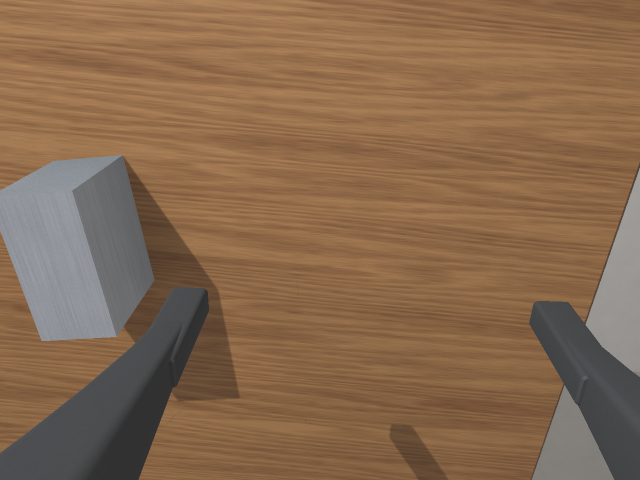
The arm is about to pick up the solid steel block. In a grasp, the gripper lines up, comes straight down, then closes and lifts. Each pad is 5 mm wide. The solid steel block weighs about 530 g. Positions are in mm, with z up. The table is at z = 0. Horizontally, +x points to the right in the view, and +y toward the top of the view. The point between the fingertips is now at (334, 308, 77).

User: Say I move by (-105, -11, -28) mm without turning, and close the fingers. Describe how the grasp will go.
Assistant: The fingers miss it, and close on air.

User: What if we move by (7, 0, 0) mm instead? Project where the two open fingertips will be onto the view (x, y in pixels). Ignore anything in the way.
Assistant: (235, 300) and (558, 313)
